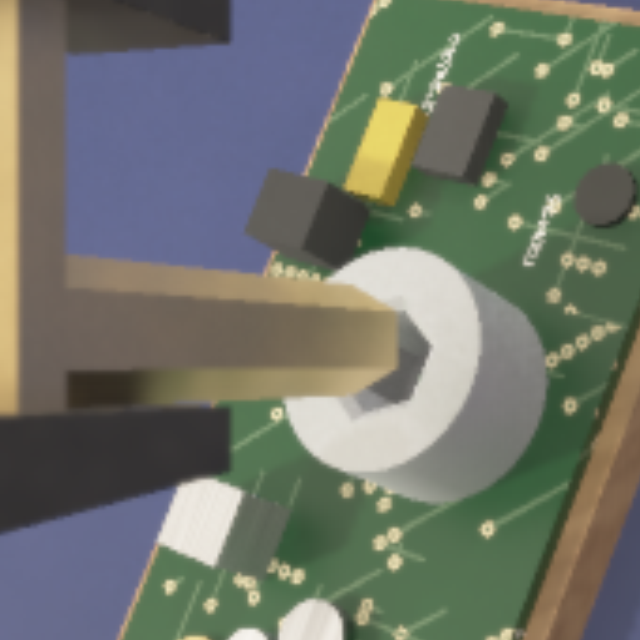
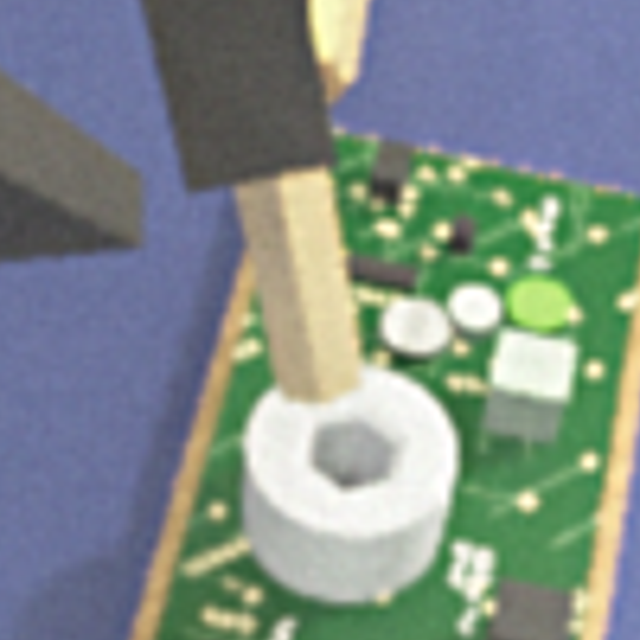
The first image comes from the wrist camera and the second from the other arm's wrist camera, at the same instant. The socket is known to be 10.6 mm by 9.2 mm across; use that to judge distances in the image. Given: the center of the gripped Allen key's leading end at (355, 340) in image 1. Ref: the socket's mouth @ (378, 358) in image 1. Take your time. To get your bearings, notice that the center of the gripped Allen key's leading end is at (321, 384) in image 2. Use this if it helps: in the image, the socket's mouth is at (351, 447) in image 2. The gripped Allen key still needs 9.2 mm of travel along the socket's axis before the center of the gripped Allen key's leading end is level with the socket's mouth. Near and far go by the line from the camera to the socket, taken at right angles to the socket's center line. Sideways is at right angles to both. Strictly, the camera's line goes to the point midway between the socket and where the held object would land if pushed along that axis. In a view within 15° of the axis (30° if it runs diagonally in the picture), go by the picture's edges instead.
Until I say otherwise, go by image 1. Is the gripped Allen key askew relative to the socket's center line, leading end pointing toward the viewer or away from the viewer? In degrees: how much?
18° away
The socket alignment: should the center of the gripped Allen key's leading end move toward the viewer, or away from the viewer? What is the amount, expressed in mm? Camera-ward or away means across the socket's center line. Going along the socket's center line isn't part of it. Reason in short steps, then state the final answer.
Image 1: leading end at (355, 340), socket at (378, 358)
Image 2: leading end at (321, 384), socket at (351, 447)
Let g be the gap along the axis, d the offset away from image 1's camera, and s the offset downward in image 1
s ≈ -0.5 mm
In image 1 it looks 2.6 mm out along the axis: 0.62 g + 0.78 d = 2.6
In image 2 it looks -4.0 mm across the axis (right is positive): 0.98 d + 0.22 s = -4.0
Solving: g = 9.2 mm, d = -4.0 mm
Final answer: 4.0 mm away
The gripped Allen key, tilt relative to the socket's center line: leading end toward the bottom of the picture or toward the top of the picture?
up
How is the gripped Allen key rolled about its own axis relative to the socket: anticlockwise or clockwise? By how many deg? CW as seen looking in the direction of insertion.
16° anticlockwise
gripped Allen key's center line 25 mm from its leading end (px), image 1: (225, 335)
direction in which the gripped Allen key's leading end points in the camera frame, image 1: [0.36, 0.00, 0.93]
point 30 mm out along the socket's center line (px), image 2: (380, 251)
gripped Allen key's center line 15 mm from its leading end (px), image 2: (296, 257)
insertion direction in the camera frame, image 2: [-0.09, 0.48, 0.87]
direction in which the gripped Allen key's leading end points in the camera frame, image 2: [0.15, 0.69, 0.71]
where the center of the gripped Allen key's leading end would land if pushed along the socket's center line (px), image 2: (315, 439)
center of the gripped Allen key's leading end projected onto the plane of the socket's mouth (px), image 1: (410, 369)
